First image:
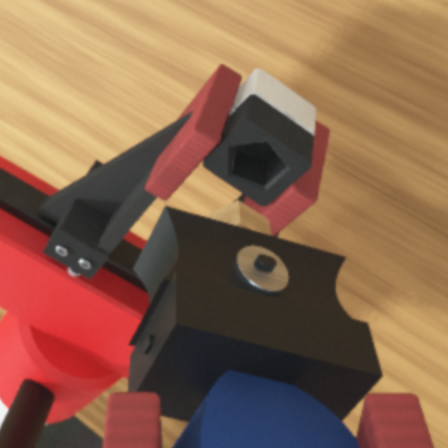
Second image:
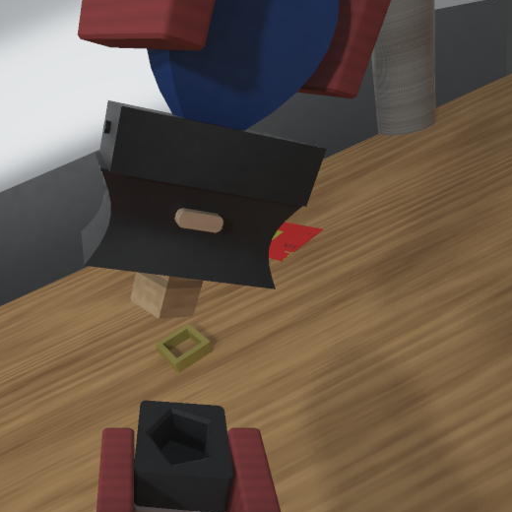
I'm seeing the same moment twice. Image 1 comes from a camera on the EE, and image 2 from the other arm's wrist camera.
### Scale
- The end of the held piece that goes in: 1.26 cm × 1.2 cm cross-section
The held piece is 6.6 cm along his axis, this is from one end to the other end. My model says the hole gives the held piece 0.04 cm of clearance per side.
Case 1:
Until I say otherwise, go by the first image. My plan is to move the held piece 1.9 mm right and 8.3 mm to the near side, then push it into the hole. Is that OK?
No. That move goes the wrong way. Swing the held piece's tail end 12.1° left, pivoting on its tip. Roll it 13.0° clockwise, as seen from its tail end. Move the held piece 1.9 mm right and 8.3 mm to the far side. Then push it straight in.
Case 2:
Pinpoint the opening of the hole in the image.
[255, 165]
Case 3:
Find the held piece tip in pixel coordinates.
[234, 224]
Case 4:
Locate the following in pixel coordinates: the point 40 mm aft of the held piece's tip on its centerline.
[254, 423]
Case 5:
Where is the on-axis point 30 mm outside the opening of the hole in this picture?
[237, 260]
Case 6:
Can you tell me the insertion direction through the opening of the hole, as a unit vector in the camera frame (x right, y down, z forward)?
[0.23, -0.53, 0.82]
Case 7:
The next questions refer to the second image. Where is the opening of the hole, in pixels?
[182, 435]
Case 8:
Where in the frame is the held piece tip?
[162, 304]
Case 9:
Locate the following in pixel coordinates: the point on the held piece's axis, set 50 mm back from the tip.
[231, 25]
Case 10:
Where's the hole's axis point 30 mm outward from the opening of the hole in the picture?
[192, 319]
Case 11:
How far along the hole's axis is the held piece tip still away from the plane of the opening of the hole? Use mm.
28.8 mm
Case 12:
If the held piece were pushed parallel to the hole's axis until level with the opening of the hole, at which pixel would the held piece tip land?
[157, 410]
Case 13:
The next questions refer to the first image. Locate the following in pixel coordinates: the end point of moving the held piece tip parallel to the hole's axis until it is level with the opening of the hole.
[252, 135]
